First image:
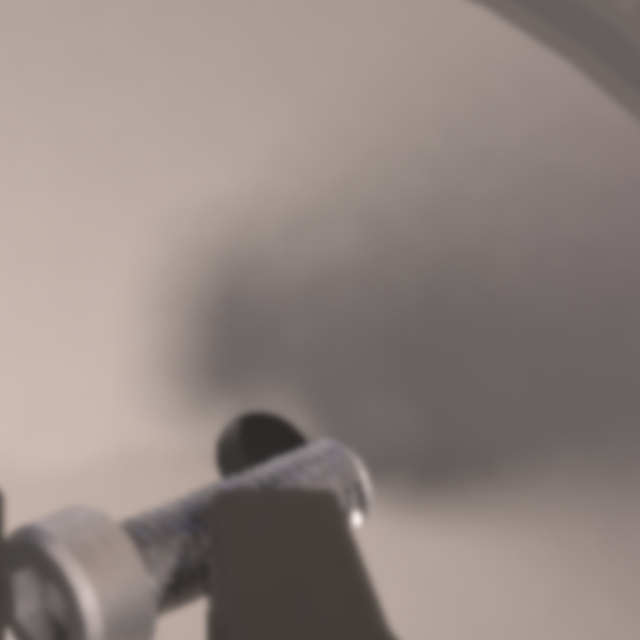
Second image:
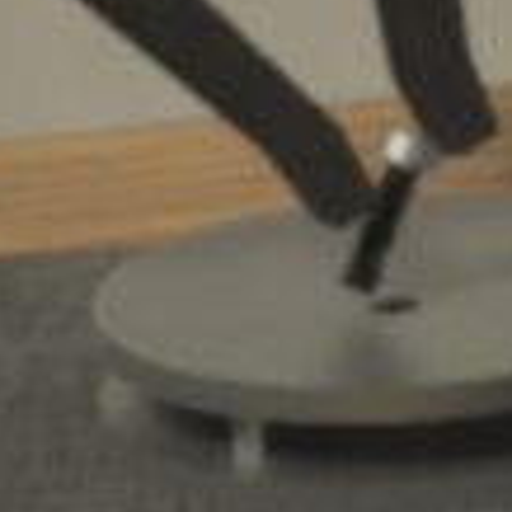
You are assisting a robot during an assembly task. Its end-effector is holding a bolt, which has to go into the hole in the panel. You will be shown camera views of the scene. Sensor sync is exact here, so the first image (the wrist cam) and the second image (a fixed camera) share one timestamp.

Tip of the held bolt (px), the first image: (339, 485)
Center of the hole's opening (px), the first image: (264, 461)
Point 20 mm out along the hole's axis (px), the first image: (179, 557)
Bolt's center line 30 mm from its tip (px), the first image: (45, 608)
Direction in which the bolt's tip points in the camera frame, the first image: [0.78, -0.25, 0.57]
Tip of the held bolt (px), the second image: (353, 293)
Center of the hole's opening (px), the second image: (394, 306)
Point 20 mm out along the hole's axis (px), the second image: (387, 199)
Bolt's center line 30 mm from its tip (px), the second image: (415, 136)
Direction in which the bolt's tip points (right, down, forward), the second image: [-0.36, 0.93, -0.02]
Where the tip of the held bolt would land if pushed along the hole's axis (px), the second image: (355, 315)
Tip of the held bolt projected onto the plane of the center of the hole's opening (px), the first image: (353, 467)
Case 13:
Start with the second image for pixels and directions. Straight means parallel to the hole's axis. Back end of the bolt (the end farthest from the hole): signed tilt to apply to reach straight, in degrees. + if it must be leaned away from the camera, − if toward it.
-13.8°
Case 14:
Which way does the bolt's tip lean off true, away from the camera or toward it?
Toward
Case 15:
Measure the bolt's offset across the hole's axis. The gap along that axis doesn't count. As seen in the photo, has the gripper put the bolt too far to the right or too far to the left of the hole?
It has put it too far to the left.
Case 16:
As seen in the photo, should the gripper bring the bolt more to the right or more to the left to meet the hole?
It should bring it more to the right.
